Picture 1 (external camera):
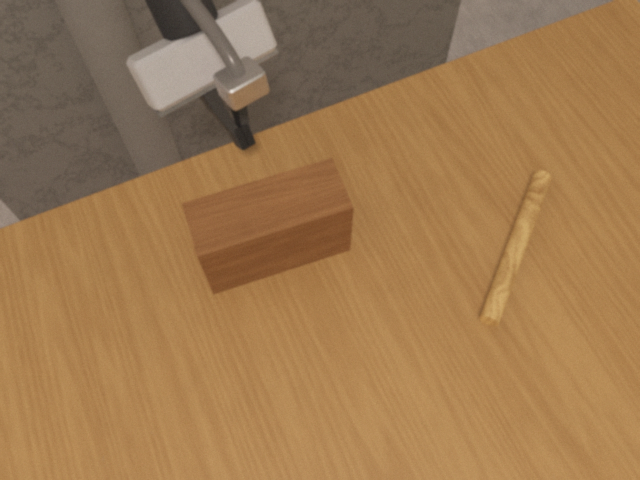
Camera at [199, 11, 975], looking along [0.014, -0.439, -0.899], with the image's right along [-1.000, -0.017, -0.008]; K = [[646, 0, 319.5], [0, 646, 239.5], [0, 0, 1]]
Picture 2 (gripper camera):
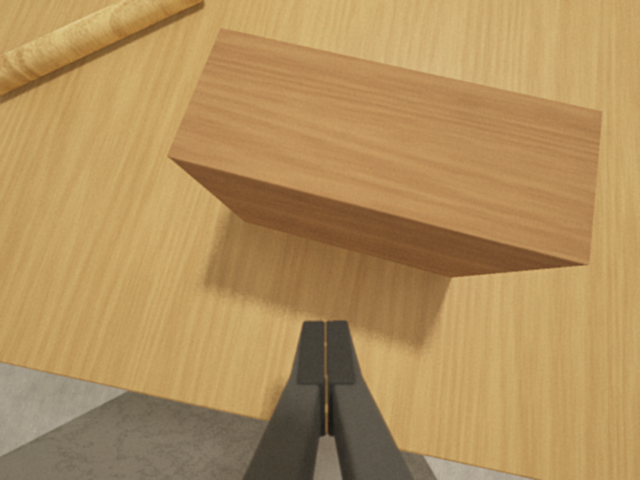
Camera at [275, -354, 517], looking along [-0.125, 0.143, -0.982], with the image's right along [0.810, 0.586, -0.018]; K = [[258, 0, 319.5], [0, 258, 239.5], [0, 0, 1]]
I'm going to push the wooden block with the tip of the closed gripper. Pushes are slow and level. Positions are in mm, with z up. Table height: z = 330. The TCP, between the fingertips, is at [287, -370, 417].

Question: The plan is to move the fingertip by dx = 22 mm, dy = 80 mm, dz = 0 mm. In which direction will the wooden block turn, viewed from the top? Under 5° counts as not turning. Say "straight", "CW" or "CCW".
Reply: CCW
